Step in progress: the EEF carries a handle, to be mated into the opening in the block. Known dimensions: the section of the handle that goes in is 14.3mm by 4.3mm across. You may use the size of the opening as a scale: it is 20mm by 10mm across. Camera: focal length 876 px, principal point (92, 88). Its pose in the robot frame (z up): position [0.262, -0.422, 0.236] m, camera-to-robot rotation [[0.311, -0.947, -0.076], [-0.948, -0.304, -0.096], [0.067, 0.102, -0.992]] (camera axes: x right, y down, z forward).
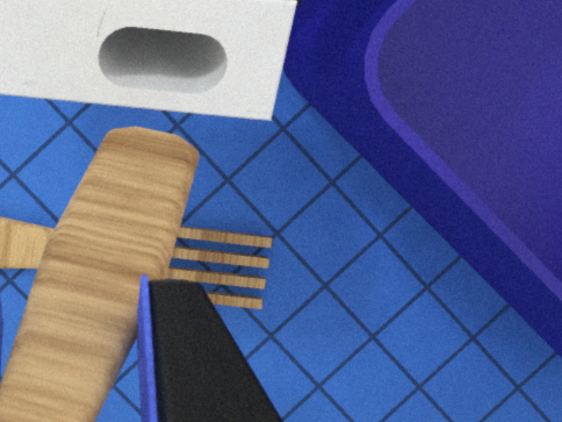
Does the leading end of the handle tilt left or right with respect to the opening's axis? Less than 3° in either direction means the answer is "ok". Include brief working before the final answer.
Leading end at (155, 138)
50 mm back along its center line: (73, 339)
If it were straight, that would be at (200, 366)
The difference has a component of 117.5 px left
At about 10.0 px/mm, that's 117.5 / 10.0 = 11.8 mm
Its back end leans asin(11.8 / 50) = 14° that way, so its leading end points right
So: right
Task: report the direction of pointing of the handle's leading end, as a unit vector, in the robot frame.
[0.33, -0.20, -0.92]
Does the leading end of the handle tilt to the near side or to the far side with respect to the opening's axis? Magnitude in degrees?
6° to the far side
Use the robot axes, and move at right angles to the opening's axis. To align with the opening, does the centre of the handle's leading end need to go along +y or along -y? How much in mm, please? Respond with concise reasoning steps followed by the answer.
Move right ≈ 3.7 mm, along [0.51, -0.85, 0.11]
Move to the far side ≈ -9.6 mm, along [-0.80, -0.52, -0.29]
y: 3.7 × -0.85 + -9.6 × -0.52 = 1.8 mm
So: 1.8 mm +y
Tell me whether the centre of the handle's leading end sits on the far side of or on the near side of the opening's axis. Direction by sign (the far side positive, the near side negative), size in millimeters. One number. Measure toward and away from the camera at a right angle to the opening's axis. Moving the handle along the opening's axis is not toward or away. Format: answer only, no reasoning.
9.6
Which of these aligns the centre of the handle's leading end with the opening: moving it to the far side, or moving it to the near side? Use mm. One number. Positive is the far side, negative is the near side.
-9.6
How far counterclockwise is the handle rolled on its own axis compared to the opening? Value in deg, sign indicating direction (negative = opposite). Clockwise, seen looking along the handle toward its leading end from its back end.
0
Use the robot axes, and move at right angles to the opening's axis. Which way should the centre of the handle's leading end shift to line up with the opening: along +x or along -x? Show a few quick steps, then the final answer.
Move right ≈ 3.7 mm, along [0.51, -0.85, 0.11]
Move to the far side ≈ -9.6 mm, along [-0.80, -0.52, -0.29]
x: 3.7 × 0.51 + -9.6 × -0.8 = 9.6 mm
So: +x
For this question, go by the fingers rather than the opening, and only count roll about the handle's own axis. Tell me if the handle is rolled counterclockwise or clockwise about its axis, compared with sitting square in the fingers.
clockwise
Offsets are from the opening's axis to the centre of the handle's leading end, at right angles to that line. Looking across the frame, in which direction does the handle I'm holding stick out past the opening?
To the left.
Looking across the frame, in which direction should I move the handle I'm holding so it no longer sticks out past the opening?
To the right.
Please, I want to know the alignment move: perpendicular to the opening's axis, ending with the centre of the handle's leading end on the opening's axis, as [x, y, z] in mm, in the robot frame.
[9.6, 1.9, 3.2]
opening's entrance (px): (162, 60)
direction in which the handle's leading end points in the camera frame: [0.23, -0.35, 0.91]
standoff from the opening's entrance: 6.0 mm
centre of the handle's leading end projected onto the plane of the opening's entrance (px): (152, 121)
